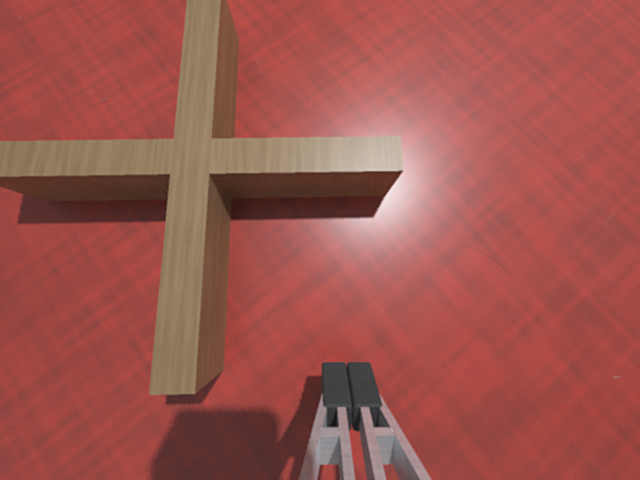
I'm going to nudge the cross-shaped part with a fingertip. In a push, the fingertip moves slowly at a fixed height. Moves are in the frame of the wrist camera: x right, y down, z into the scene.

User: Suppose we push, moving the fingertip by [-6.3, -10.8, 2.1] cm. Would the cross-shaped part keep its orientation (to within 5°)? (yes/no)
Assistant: no

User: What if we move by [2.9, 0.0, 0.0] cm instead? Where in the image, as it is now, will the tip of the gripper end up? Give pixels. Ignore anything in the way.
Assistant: [430, 372]

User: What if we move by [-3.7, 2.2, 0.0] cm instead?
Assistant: [239, 435]

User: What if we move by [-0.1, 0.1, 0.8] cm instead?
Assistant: [341, 363]
